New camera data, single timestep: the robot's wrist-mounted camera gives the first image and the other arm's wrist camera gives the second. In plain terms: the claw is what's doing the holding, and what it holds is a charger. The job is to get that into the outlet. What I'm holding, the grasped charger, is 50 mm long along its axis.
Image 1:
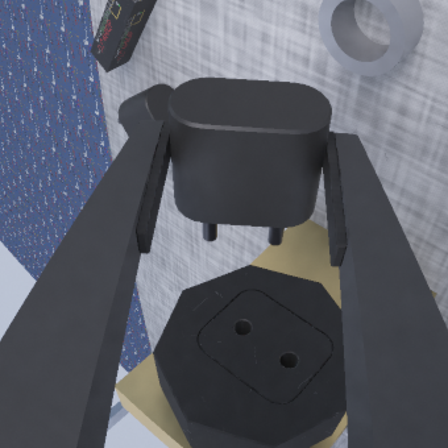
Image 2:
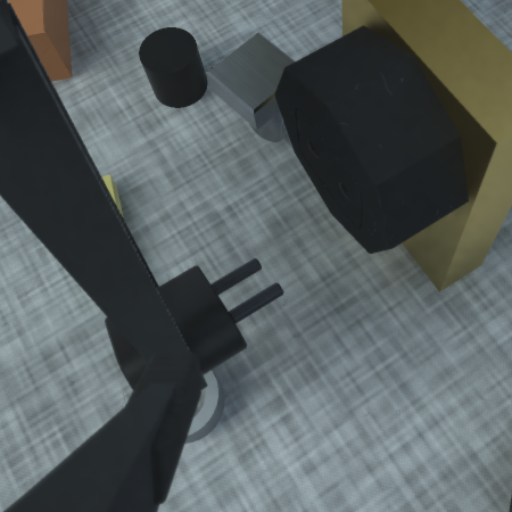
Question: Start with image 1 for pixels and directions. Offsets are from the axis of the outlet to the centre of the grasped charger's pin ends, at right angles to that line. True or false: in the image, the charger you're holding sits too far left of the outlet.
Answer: True

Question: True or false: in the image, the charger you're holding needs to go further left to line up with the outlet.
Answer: False

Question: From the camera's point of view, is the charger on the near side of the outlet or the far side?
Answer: The far side.

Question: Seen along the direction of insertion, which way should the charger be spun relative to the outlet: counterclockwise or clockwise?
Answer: It should be spun clockwise.

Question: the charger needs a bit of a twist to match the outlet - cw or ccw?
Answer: cw
